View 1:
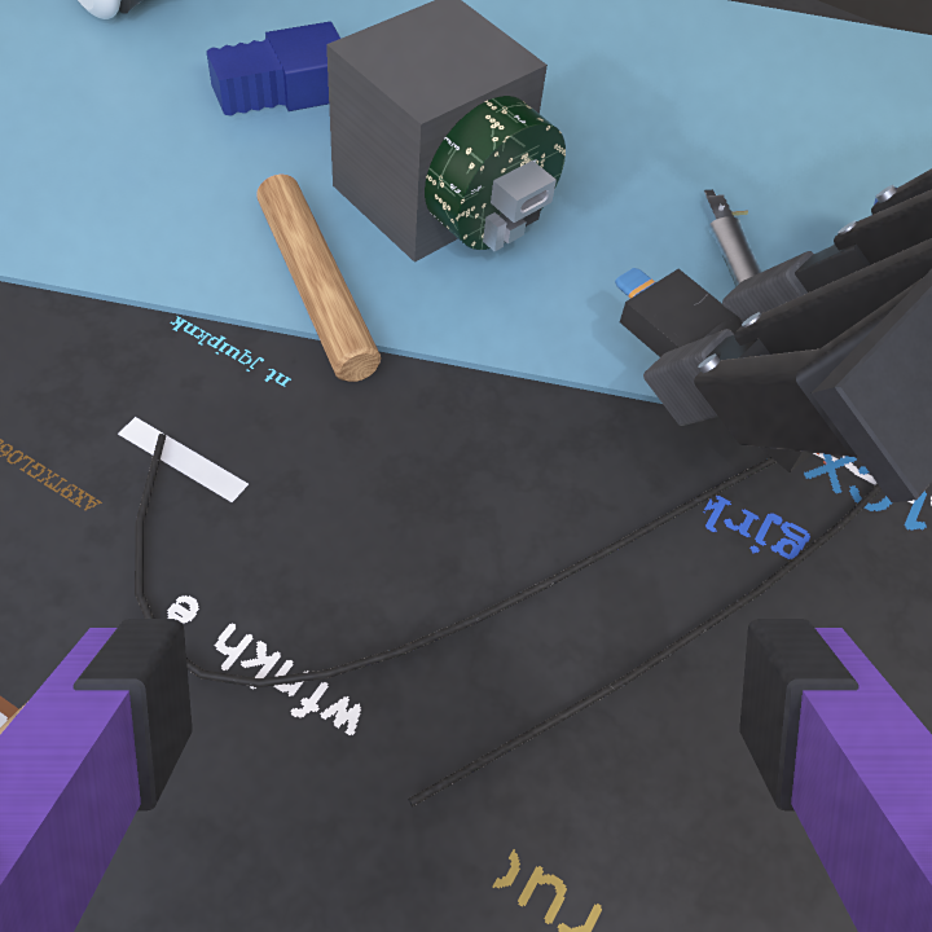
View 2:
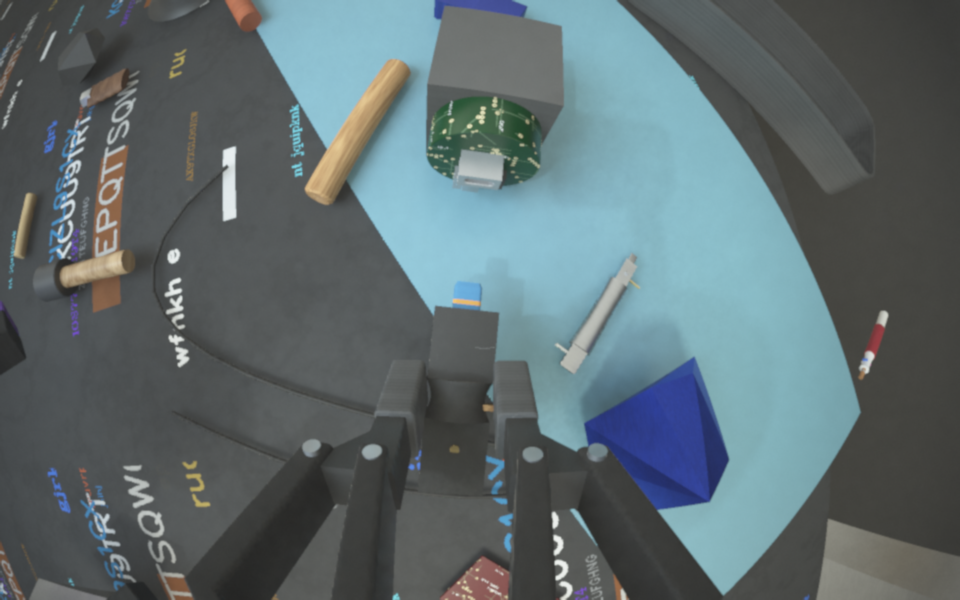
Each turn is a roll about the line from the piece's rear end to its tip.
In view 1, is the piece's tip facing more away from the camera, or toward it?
away

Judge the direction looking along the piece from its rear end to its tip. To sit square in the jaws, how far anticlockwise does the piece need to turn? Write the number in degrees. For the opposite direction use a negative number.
7

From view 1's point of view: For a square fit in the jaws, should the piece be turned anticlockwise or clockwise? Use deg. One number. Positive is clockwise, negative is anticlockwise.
-7
